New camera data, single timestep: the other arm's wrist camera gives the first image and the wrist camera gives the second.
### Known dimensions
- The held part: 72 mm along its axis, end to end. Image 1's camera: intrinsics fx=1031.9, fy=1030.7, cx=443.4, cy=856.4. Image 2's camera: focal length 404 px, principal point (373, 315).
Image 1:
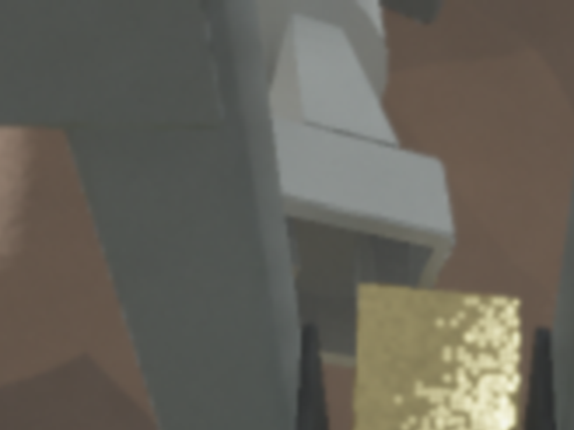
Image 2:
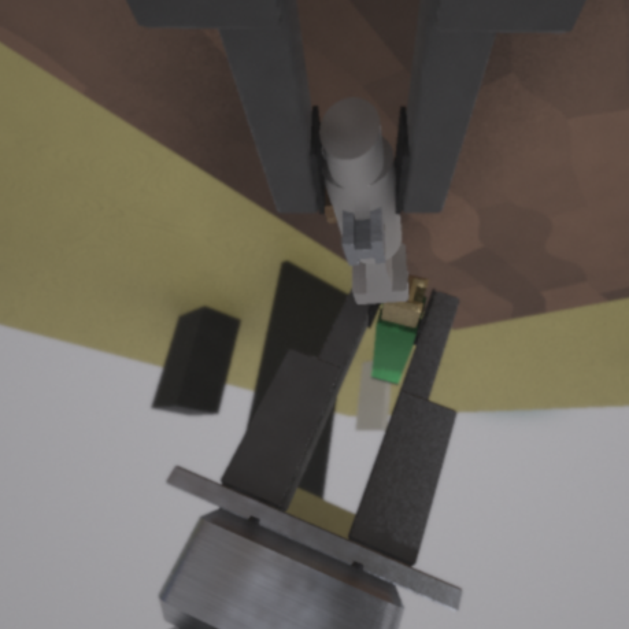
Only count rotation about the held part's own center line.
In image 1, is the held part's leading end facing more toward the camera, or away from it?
toward
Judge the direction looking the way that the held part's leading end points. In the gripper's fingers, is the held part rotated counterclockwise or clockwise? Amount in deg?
0°
